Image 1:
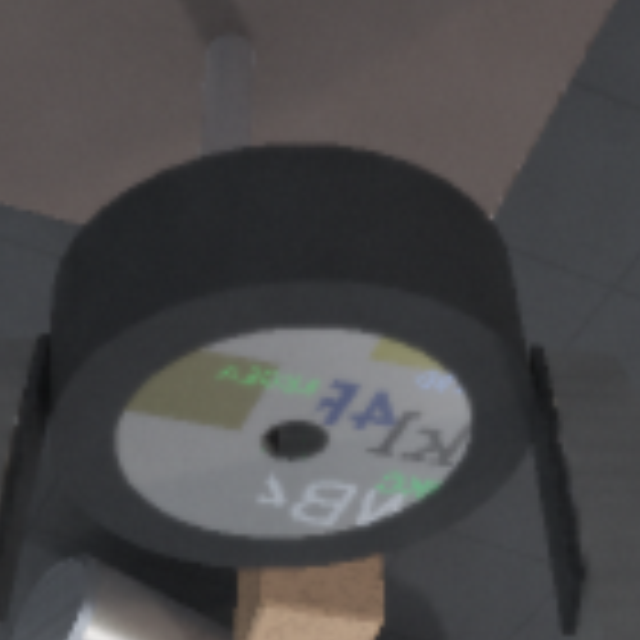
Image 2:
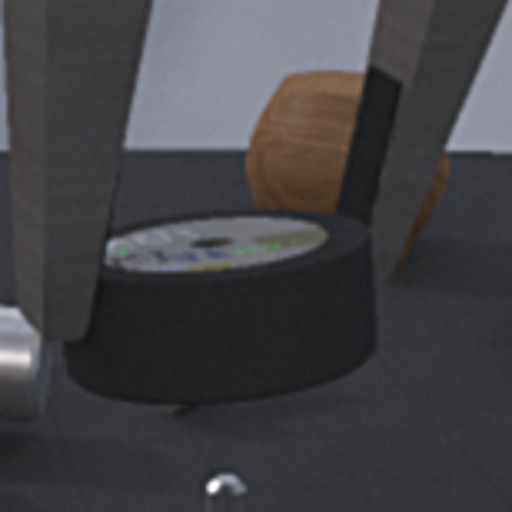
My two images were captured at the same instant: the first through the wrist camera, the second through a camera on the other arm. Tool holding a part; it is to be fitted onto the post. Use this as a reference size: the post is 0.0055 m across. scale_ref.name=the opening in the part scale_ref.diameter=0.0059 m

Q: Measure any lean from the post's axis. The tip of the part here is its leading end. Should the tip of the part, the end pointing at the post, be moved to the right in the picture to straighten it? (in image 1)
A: Yes

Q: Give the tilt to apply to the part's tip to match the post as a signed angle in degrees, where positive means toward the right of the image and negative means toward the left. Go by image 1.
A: +5°

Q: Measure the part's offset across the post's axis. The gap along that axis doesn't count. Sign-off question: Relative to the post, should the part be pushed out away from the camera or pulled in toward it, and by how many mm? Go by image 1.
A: Out away from the camera, 5.4 mm

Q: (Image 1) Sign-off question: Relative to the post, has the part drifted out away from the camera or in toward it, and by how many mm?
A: In toward the camera, 5.4 mm

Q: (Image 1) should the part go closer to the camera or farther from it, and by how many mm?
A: farther from the camera, 5.4 mm

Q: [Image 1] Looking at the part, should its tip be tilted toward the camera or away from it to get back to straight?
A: away

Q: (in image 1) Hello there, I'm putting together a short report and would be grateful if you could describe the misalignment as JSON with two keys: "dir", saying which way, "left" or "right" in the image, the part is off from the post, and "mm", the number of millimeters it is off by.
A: {"dir": "right", "mm": 6.0}

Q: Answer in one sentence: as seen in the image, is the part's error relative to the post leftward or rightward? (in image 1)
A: Its error is rightward.

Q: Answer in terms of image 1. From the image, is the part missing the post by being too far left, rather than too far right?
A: No
